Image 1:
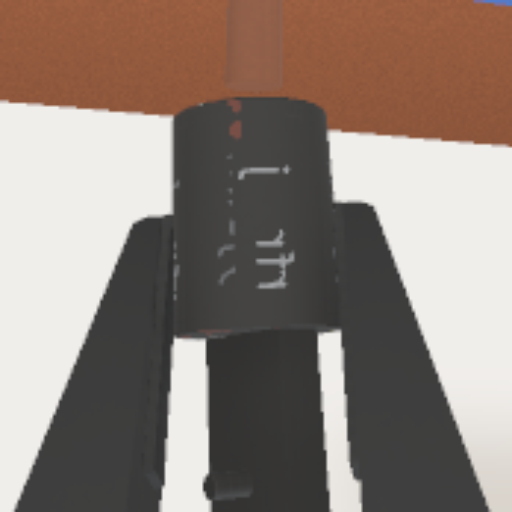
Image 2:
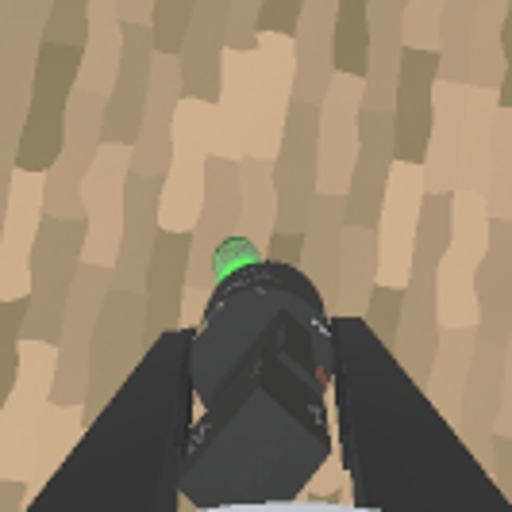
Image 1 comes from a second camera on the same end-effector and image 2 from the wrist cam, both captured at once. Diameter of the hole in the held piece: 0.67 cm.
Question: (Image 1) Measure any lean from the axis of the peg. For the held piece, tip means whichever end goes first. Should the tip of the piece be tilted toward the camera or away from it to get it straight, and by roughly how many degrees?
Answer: Toward the camera, 4°
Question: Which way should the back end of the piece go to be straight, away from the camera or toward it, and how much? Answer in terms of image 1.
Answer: Away from the camera, 4 degrees.
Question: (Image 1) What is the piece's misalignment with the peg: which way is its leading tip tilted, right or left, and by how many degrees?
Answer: Left, 4 degrees
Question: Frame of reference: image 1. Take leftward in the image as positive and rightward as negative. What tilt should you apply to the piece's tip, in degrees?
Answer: -4°
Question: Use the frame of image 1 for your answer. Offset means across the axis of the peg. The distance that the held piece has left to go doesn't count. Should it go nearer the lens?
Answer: Yes
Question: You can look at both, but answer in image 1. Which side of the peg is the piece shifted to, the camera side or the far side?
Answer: The far side, 1.4 mm.
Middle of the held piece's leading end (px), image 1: (249, 116)
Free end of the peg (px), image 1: (253, 86)
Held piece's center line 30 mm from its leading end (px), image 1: (264, 440)
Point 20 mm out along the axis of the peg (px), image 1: (250, 288)
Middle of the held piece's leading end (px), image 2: (265, 323)
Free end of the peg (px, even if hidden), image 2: (259, 330)
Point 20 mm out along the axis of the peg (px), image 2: (267, 356)
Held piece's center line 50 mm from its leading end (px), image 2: (256, 437)
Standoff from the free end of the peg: 3.0 mm
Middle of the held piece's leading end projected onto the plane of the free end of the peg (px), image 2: (263, 320)
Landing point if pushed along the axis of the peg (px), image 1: (249, 88)
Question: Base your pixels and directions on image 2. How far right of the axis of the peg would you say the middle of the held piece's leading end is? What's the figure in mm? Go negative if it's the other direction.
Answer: 0.6
